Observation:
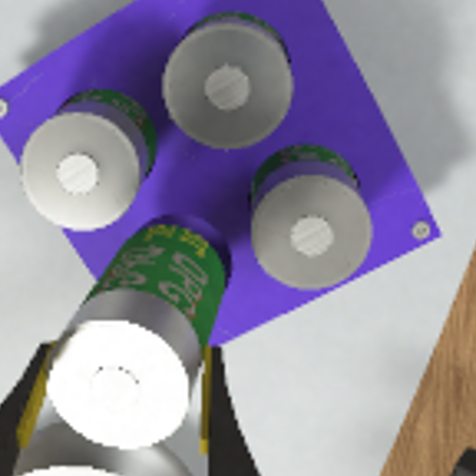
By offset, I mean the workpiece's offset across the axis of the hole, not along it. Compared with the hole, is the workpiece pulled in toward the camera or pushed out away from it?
Pulled in

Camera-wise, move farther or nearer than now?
Farther

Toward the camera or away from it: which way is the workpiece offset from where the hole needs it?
Toward

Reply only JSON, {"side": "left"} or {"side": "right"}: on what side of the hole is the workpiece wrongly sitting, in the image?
{"side": "left"}

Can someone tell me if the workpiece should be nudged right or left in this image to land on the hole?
It should be nudged right.

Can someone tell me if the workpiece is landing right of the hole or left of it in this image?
It's landing left of it.

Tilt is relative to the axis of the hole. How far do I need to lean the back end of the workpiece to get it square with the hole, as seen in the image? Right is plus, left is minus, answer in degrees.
5°

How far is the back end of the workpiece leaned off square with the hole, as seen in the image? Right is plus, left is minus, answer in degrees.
-5°
